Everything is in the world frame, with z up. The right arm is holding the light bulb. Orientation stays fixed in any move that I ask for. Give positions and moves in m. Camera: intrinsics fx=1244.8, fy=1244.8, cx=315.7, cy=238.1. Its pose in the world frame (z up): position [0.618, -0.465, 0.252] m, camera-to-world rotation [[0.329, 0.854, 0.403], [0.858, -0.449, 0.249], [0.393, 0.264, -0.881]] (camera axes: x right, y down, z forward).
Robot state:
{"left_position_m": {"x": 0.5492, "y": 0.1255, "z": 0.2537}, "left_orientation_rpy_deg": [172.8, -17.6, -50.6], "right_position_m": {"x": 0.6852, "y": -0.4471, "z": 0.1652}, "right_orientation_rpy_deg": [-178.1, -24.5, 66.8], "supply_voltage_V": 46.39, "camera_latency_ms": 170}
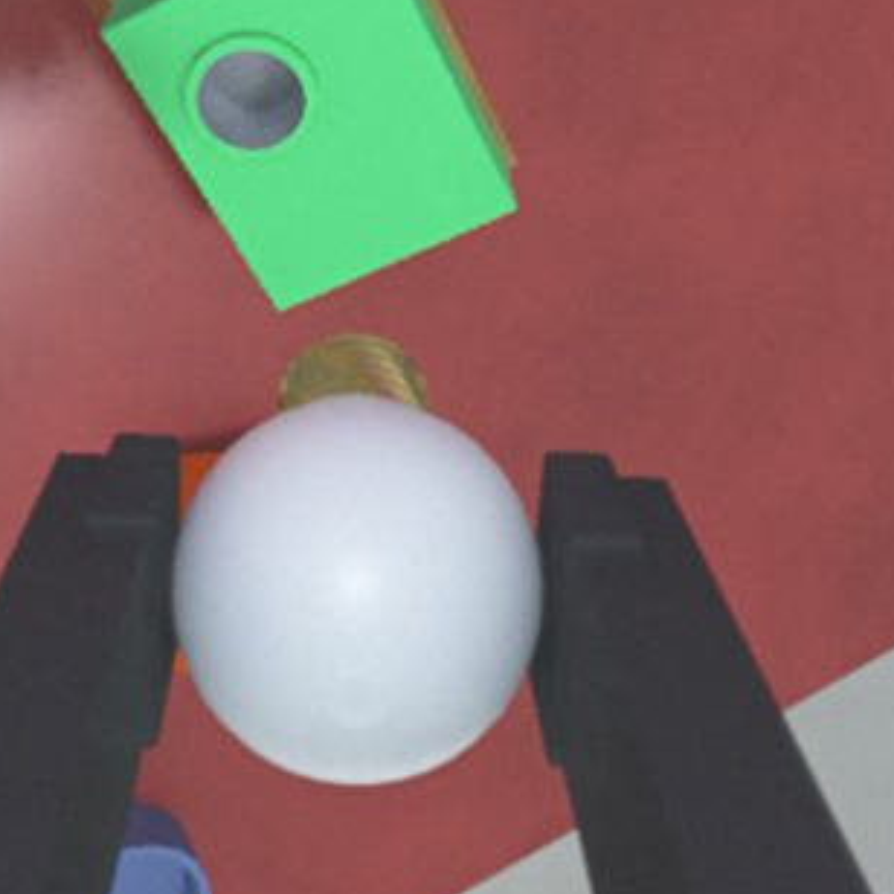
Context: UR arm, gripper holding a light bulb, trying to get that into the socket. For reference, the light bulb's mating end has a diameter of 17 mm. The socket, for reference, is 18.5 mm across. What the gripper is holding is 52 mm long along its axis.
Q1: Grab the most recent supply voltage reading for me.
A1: 46.39 V
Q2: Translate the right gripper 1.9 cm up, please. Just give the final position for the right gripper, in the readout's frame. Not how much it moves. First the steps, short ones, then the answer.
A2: Now at {"x": 0.6852, "y": -0.4471, "z": 0.1652}
Move by {"x": 0.0000, "y": 0.0000, "z": 0.0190}
x: 0.6852 + 0.0000 = 0.6852
y: -0.4471 + 0.0000 = -0.4471
z: 0.1652 + 0.0190 = 0.1842
=> {"x": 0.6852, "y": -0.4471, "z": 0.1842}
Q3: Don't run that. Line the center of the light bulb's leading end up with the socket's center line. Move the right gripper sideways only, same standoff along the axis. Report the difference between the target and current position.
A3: {"x": -0.0056, "y": -0.0142, "z": -0.0068}
